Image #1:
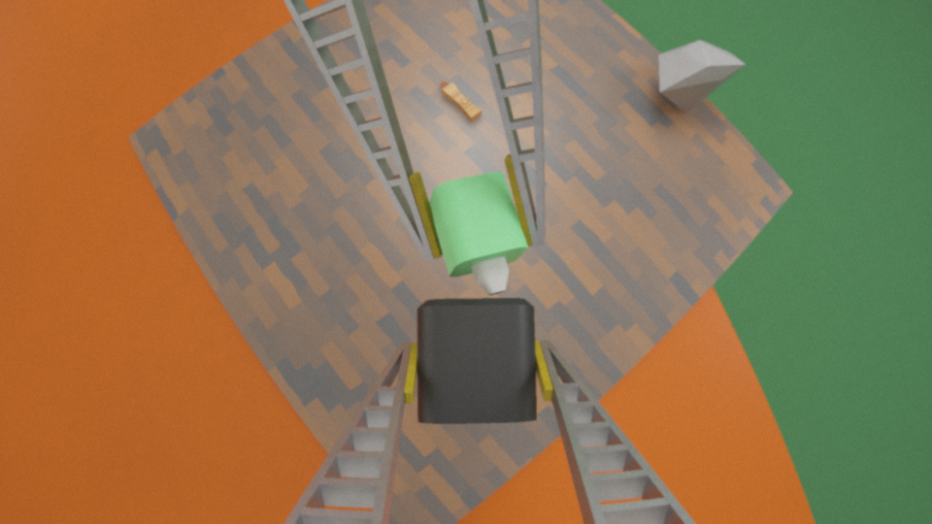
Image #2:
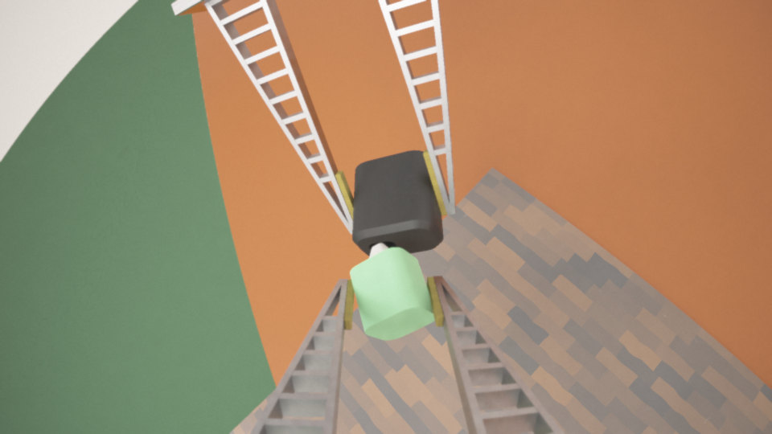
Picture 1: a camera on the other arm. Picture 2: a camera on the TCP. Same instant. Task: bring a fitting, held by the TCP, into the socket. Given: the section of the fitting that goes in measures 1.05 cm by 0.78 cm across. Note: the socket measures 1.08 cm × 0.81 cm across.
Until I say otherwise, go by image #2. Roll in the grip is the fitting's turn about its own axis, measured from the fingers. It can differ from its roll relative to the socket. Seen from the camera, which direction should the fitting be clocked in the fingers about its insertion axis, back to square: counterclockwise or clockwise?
clockwise

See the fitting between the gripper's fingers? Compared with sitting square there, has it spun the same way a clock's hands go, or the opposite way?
It has spun the opposite way to a clock's hands, by 32°.

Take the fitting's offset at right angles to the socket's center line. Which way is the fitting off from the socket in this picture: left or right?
left

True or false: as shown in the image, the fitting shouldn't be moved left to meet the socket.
True

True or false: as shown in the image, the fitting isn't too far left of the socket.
False

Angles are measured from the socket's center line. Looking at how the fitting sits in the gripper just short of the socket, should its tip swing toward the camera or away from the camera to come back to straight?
Its tip should swing 6° toward the camera.

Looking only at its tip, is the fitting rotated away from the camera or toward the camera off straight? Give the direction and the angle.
Away from the camera, 6°

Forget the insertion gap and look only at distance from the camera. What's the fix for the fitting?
Move it away from the camera.

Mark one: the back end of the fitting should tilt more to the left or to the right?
left

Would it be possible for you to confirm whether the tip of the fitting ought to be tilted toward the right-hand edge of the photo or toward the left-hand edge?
It ought to be tilted toward the right-hand edge.

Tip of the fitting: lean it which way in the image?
Right

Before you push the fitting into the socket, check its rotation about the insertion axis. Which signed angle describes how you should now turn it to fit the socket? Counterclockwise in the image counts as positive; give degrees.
-10°

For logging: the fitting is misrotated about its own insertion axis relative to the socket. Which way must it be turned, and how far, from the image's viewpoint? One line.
clockwise 10 degrees

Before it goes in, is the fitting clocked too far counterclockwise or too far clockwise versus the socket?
counterclockwise
